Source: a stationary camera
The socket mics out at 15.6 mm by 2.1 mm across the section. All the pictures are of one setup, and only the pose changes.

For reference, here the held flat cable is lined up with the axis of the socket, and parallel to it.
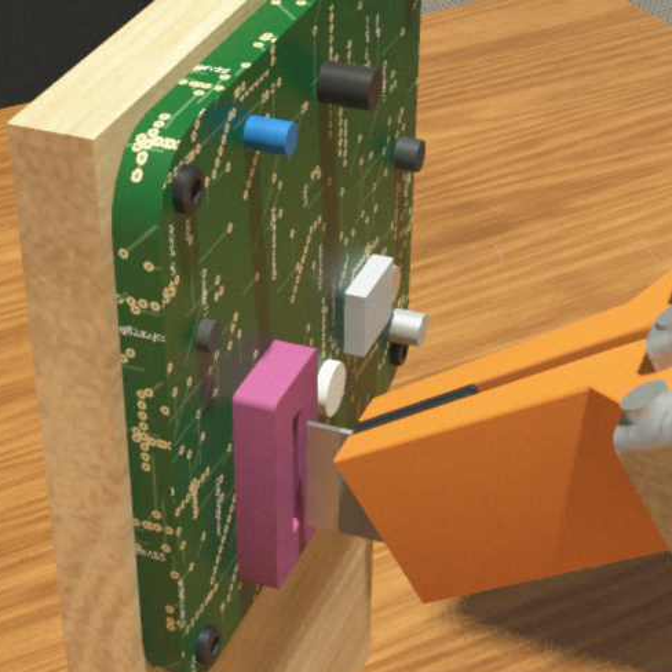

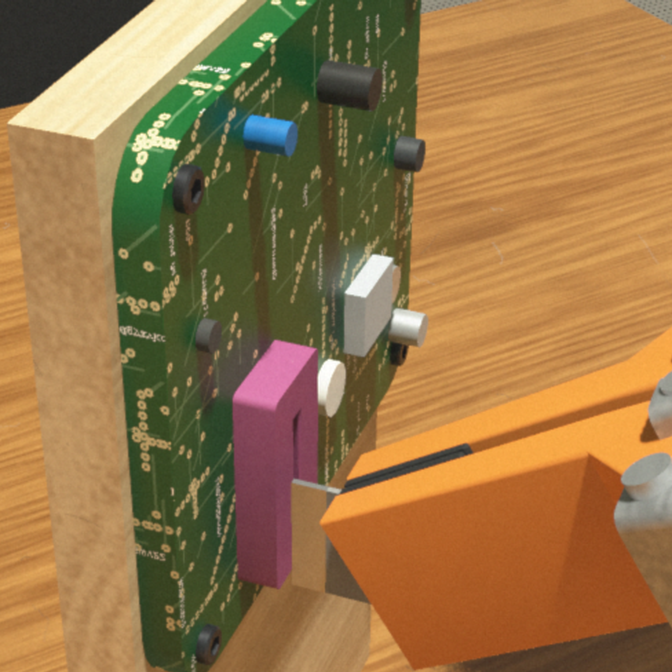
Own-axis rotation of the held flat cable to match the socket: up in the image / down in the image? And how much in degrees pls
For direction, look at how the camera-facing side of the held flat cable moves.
0°

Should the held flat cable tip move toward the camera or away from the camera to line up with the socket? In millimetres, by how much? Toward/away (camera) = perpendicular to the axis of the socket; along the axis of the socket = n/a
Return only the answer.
8 mm away

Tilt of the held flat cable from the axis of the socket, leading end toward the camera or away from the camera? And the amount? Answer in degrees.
0°

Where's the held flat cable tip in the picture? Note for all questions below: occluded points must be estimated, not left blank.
[292, 532]

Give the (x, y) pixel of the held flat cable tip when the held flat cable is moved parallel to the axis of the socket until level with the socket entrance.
[261, 524]

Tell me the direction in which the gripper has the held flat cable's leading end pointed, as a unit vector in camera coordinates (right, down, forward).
[-0.94, -0.22, 0.27]

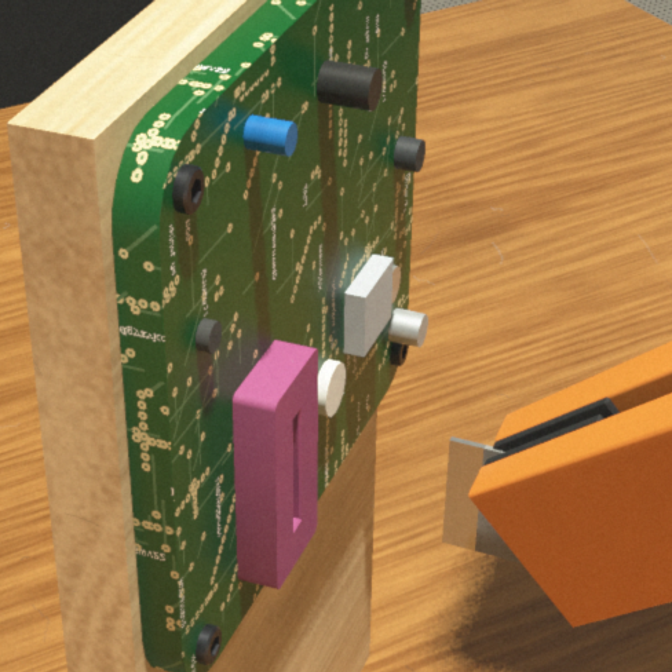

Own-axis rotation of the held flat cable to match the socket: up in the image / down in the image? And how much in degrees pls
2° down

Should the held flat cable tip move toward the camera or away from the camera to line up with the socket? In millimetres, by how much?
2 mm toward

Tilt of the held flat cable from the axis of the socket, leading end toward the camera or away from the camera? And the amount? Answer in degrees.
2° away

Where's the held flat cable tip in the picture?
[446, 490]

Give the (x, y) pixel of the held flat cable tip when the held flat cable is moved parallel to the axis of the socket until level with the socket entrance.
[305, 457]

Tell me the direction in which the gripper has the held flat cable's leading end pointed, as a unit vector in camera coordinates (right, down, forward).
[-0.92, -0.24, 0.30]

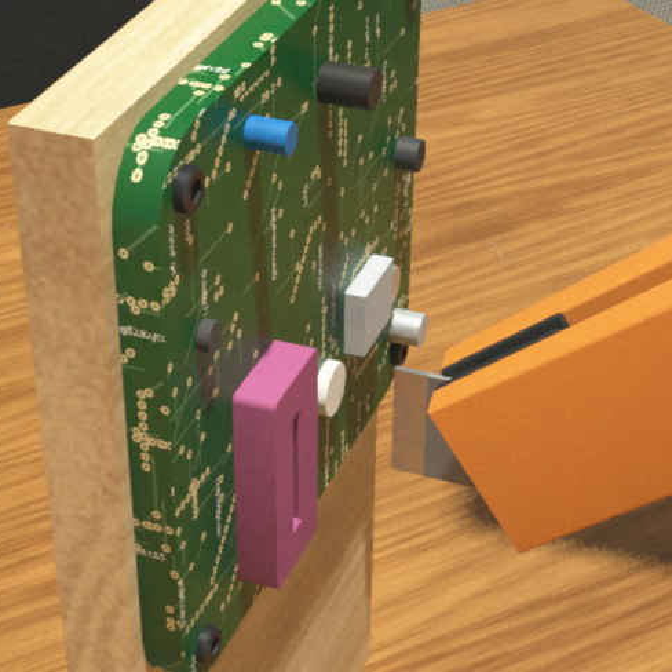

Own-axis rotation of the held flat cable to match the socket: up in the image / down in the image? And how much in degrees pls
0°

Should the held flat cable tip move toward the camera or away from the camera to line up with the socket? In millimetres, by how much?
7 mm toward

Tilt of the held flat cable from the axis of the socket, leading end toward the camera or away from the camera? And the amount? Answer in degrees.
0°

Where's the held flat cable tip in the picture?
[393, 418]

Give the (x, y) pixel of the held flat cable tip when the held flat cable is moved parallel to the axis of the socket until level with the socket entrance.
[329, 403]

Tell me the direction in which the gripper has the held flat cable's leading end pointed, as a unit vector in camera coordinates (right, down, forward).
[-0.94, -0.22, 0.28]

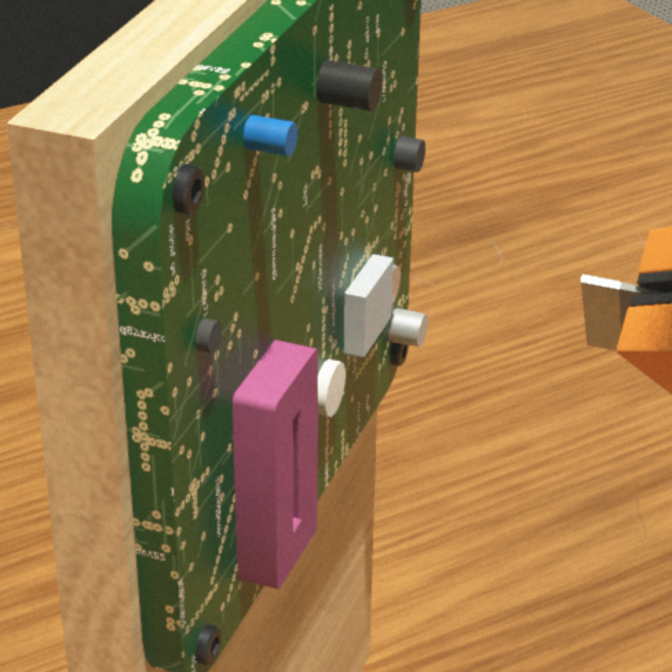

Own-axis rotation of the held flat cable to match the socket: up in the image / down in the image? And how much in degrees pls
31° up

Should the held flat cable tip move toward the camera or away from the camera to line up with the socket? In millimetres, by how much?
5 mm away

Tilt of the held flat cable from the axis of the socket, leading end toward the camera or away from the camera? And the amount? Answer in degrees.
0°

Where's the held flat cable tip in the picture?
[584, 311]

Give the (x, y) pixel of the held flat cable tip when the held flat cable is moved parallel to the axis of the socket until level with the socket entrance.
[329, 260]

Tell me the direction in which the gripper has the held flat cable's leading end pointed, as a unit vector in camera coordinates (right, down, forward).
[-0.94, -0.22, 0.28]

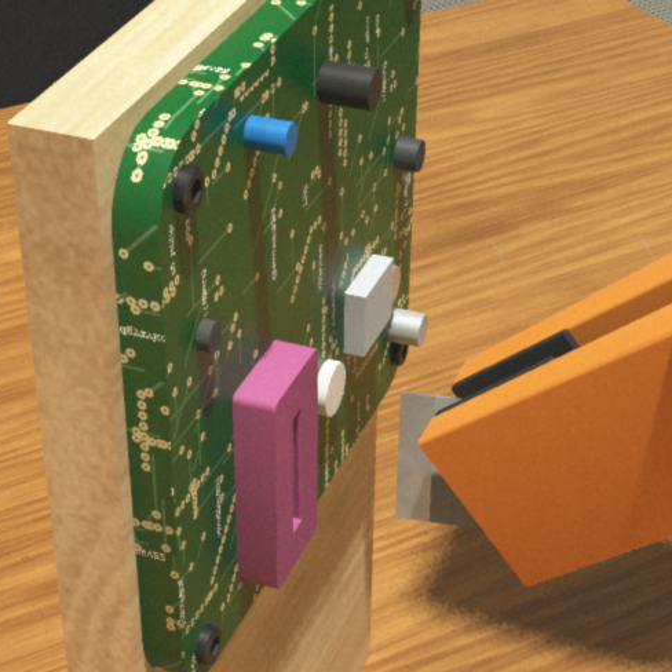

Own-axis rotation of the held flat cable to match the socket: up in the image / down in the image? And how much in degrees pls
21° down

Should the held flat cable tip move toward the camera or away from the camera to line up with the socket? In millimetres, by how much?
3 mm away

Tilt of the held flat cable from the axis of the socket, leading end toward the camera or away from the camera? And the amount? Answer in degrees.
4° away

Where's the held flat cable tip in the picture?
[399, 454]

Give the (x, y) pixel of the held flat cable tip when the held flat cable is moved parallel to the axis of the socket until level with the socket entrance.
[297, 431]

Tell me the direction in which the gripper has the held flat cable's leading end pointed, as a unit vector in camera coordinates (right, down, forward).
[-0.93, -0.13, 0.35]

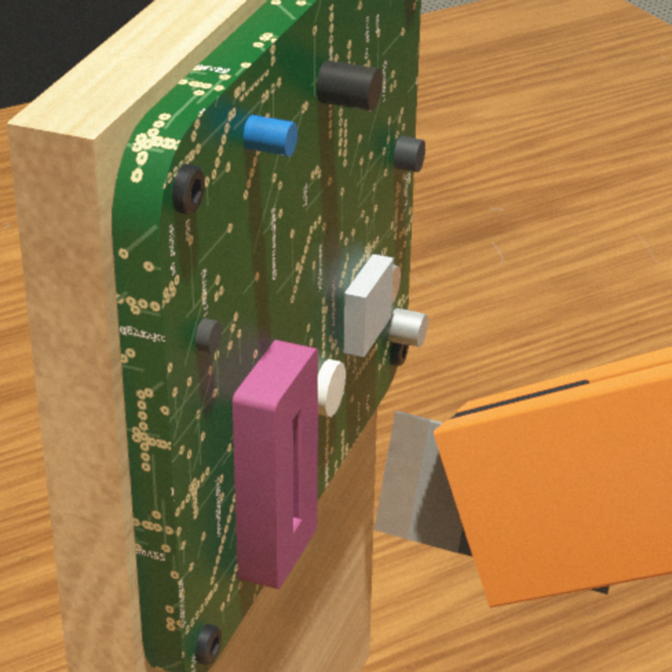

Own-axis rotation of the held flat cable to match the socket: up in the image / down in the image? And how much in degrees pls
18° down

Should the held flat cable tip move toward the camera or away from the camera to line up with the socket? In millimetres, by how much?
2 mm away

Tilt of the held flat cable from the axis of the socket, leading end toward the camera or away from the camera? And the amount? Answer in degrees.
1° toward

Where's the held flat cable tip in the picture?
[385, 471]

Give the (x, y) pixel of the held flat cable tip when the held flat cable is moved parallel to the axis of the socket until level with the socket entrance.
[297, 450]

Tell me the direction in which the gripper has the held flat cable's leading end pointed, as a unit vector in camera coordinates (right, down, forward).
[-0.93, -0.26, 0.25]

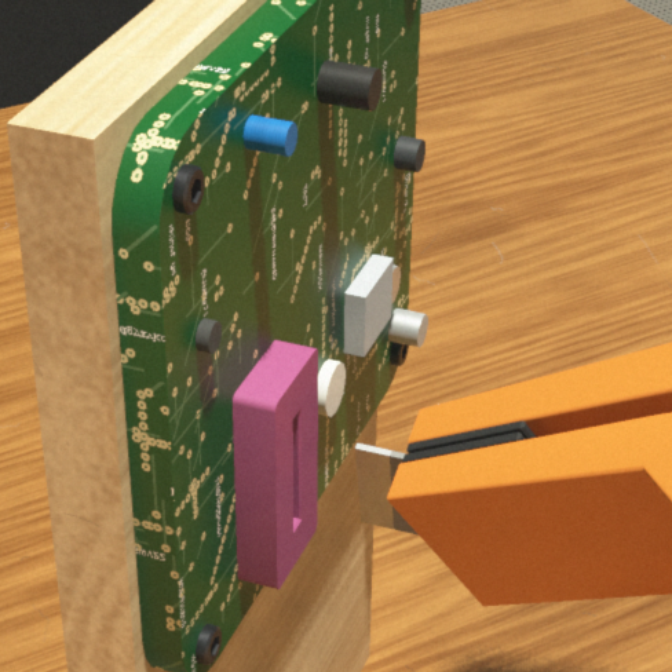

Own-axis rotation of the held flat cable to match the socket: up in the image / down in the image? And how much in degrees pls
17° up

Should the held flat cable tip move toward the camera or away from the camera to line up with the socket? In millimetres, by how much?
2 mm toward

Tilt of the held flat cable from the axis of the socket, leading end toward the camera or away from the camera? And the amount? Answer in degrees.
3° toward

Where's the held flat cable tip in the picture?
[359, 483]

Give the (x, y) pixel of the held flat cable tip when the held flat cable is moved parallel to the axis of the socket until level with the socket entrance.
[302, 470]

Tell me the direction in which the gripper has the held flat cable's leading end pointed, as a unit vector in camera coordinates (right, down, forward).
[-0.95, -0.22, 0.23]
